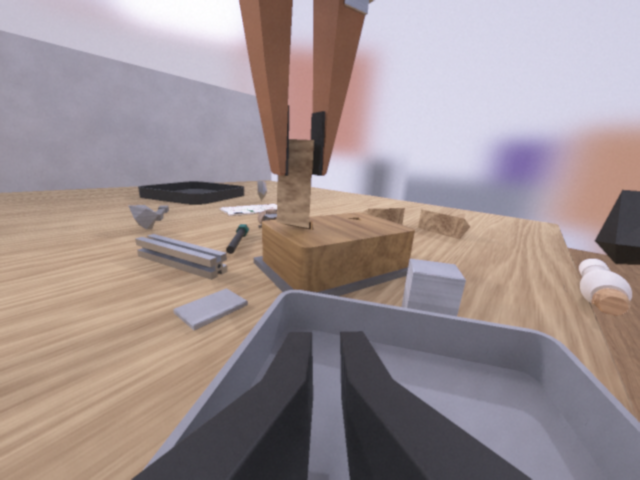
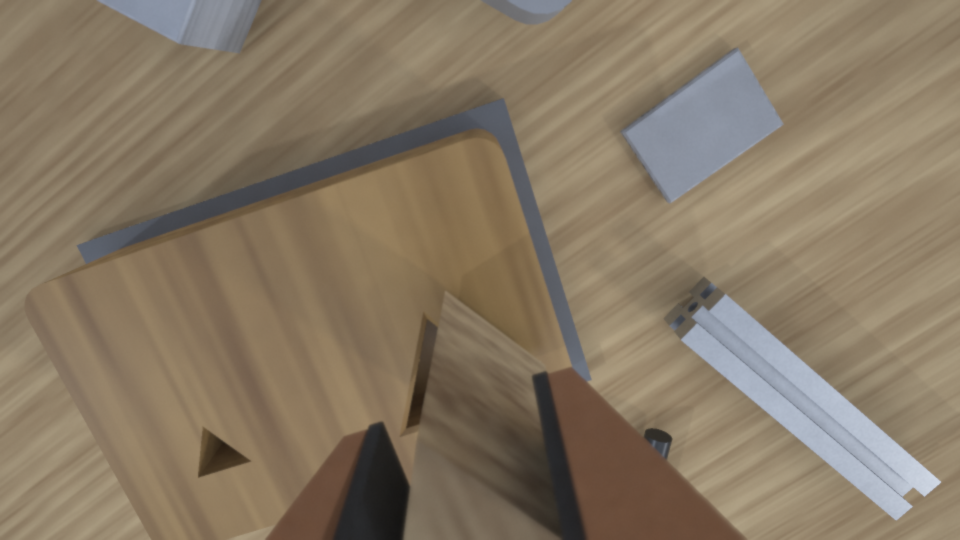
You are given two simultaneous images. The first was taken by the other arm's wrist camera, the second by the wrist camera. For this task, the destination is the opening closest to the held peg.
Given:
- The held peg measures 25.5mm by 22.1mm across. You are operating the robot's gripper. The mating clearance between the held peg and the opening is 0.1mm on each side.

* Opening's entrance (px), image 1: (301, 224)
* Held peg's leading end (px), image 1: (297, 222)
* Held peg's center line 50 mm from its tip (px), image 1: (300, 149)
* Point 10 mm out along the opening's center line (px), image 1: (302, 211)
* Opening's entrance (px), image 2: (450, 383)
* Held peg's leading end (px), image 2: (473, 355)
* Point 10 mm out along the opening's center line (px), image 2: (448, 406)
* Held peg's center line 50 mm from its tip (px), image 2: (467, 511)
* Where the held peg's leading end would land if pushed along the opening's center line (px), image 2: (473, 348)
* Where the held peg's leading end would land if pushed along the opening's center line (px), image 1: (297, 227)
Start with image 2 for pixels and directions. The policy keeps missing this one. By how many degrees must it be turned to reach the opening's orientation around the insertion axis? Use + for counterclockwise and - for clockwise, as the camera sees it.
-3.3°
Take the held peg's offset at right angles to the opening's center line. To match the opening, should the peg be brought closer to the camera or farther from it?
Farther
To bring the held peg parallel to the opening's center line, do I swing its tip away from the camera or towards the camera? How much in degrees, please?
0.0°
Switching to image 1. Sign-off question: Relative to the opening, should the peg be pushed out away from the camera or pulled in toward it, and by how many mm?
Out away from the camera, 8.6 mm
